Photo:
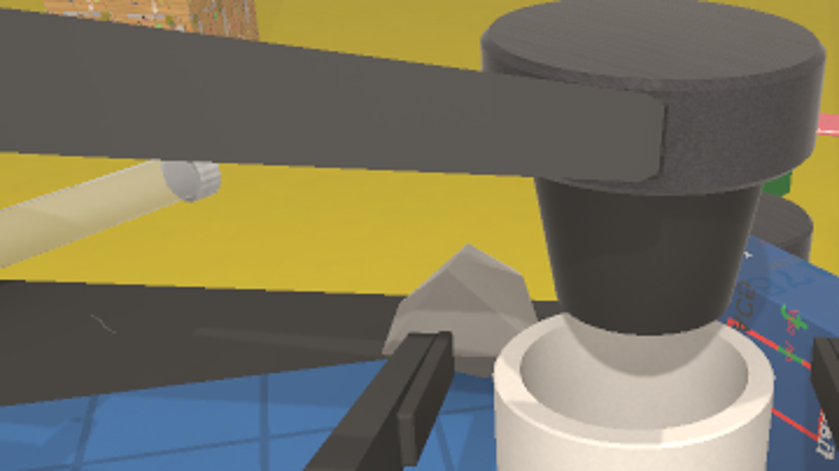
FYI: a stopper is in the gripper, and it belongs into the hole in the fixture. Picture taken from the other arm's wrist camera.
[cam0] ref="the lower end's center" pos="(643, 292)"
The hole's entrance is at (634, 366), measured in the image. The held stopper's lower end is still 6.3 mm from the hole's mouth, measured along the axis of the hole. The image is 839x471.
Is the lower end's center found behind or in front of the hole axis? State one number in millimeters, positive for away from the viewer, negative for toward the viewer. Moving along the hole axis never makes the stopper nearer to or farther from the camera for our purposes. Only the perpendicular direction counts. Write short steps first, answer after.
Lower end at (643, 292), hole at (634, 366)
Gap along the axis ≈ 6.3 mm
Pushed straight in, it lands at (642, 331)
Its miss has a component of 35.3 px away from the viewer
Scale that way ≈ 3.45 px/mm
Offset = 35.3 / 3.45 = 10.2 mm
Final answer: 10.2

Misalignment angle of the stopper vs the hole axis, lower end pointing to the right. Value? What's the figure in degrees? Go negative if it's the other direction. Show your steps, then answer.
Lower end at (643, 292)
30 mm back along its center line: (652, 83)
If it were straight, that would be at (651, 82)
The difference has a component of 1.1 px to the right
At about 7.8 px/mm, that's 1.1 / 7.8 = 0.1 mm
Its tail end leans asin(0.1 / 30) = 0° that way
Final answer: 0

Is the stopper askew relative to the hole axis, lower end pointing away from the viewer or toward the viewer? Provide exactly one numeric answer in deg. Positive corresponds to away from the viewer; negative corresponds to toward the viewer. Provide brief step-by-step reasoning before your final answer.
If it were straight, the stopper would be seen about 64° from end-on
It's seen about 63° from end-on
Its tail end leans 64 - 63 = 1° toward the viewer, so its lower end points away from the viewer
Final answer: 1
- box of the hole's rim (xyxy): [520, 314, 748, 429]
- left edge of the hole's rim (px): (520, 362)
